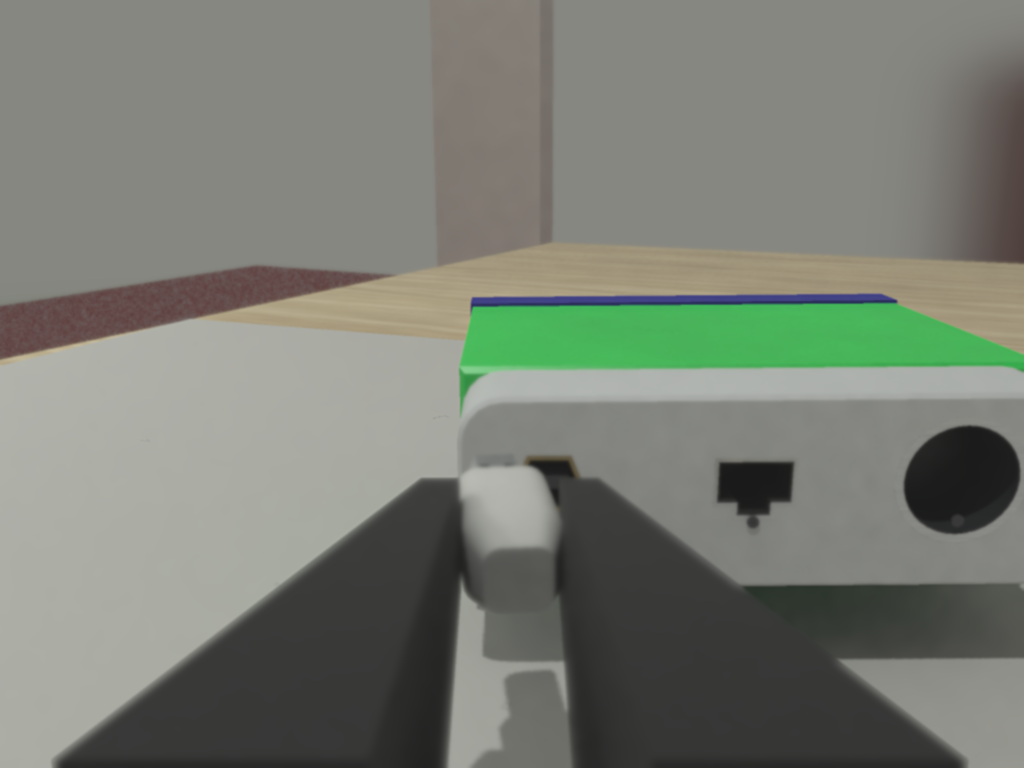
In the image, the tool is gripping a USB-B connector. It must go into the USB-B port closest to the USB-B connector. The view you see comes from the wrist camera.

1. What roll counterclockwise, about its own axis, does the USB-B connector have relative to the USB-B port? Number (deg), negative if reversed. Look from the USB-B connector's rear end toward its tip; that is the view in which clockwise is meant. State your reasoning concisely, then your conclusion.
Across its tip, its midline runs from (466, 478) to (520, 476)
Matched to the USB-B port, that would run from (466, 478) to (520, 476)
So it's rolled about 0°
Answer: 0

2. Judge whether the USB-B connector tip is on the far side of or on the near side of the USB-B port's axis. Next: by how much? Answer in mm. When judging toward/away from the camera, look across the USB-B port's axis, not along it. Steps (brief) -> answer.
Tip at (493, 477), USB-B port at (549, 483)
Gap along the axis ≈ 9.8 mm
Pushed straight in, it lands at (494, 455)
Its miss has a component of 30.3 px to the near side
Scale that way ≈ 5.91 px/mm
Offset = 30.3 / 5.91 = 5.1 mm
Answer: 5.1 mm to the near side

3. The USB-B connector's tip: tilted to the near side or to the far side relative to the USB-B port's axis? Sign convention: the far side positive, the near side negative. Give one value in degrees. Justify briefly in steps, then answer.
Tip at (493, 477)
30 mm back along its center line: (515, 564)
If it were straight, that would be at (489, 570)
The difference has a component of 4.8 px to the near side
At about 7.94 px/mm, that's 4.8 / 7.94 = 0.6 mm
Its rear end leans asin(0.6 / 30) = 1° that way, so its tip points to the far side
Answer: 1

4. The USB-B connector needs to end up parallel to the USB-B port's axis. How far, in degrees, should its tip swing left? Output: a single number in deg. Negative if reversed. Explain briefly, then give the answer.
Tip at (493, 477)
30 mm back along its center line: (515, 564)
If it were straight, that would be at (489, 570)
The difference has a component of 26.0 px right
At about 8.68 px/mm, that's 26.0 / 8.68 = 3.0 mm
Its rear end leans asin(3.0 / 30) = 6° that way, so its tip points left
Answer: -6

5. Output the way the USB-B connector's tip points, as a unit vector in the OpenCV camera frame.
[-0.10, -0.23, 0.97]

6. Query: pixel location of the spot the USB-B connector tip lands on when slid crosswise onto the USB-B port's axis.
(551, 507)
